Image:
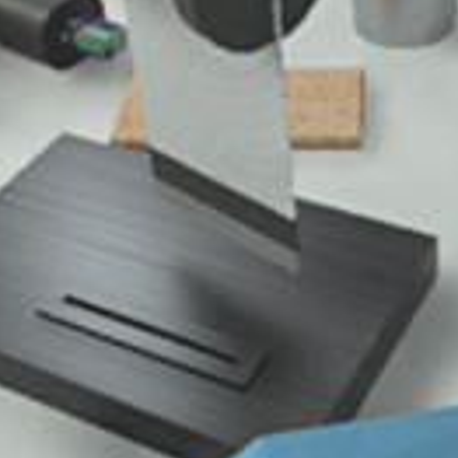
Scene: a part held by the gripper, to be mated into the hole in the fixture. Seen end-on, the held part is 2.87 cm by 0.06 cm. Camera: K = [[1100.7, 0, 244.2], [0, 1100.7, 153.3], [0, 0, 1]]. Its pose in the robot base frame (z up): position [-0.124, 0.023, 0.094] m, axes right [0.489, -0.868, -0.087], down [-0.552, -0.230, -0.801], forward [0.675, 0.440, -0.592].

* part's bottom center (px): (224, 233)
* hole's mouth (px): (147, 328)
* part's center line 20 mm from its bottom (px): (210, 121)
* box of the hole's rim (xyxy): [63, 295, 238, 363]
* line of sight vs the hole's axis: 46°
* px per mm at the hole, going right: 7.1
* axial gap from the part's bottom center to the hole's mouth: 5.4 mm
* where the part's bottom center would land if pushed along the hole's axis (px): (228, 260)

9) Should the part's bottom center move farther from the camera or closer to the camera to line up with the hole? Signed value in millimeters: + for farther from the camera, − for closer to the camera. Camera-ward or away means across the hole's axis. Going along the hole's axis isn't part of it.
-11.3

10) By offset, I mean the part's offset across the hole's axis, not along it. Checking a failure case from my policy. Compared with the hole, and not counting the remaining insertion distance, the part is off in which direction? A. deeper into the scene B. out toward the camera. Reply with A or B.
A

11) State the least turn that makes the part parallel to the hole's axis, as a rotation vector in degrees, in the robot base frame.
[0, 0, 0]

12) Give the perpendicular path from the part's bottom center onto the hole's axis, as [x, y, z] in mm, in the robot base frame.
[-17.0, 3.4, 0.0]

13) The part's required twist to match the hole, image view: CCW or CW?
CCW

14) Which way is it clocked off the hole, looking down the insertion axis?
Clockwise

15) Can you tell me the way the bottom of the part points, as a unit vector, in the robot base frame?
[0.00, 0.00, -1.00]

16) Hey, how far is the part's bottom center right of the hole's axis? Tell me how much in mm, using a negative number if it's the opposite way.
13.1

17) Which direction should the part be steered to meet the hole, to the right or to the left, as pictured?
It should be steered to the left.

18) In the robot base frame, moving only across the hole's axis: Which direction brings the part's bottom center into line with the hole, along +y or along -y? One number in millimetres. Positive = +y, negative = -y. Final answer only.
3.4

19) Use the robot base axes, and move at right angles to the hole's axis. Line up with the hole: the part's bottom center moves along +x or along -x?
-x
